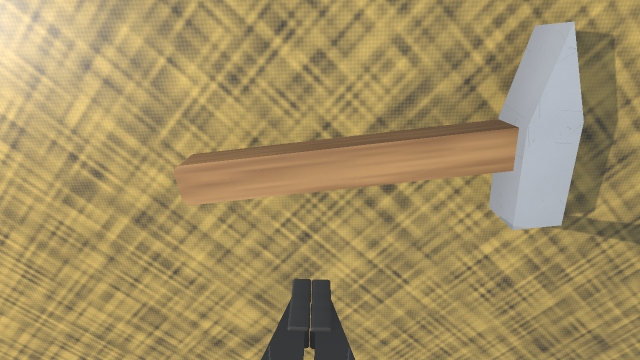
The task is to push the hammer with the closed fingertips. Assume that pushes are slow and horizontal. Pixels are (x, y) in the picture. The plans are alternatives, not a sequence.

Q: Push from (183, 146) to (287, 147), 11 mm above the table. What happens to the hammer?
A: It slides along with almost no turn.

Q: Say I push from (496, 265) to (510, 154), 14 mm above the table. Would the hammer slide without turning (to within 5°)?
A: Yes
